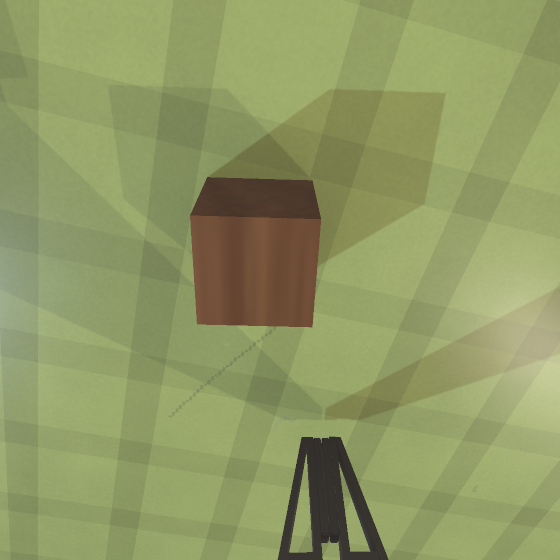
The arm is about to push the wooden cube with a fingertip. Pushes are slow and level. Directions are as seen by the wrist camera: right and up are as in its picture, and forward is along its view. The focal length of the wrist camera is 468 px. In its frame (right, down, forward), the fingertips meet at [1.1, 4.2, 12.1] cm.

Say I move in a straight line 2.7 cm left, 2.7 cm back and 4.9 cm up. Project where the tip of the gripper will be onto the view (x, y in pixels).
[198, 243]

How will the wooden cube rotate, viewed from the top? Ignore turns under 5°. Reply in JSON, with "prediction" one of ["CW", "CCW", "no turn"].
{"prediction": "CW"}
